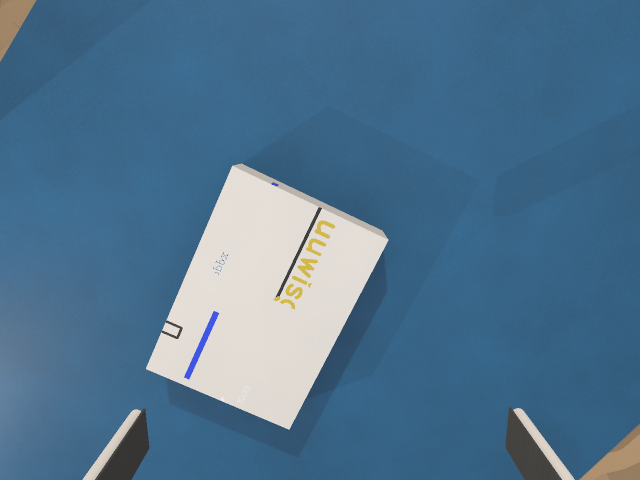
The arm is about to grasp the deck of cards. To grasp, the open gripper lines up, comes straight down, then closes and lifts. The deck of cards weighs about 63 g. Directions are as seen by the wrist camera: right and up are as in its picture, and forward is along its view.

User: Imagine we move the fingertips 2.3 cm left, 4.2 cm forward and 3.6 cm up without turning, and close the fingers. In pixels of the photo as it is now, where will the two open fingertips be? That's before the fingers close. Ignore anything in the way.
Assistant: (131, 286) and (400, 284)

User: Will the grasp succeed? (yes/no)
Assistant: yes
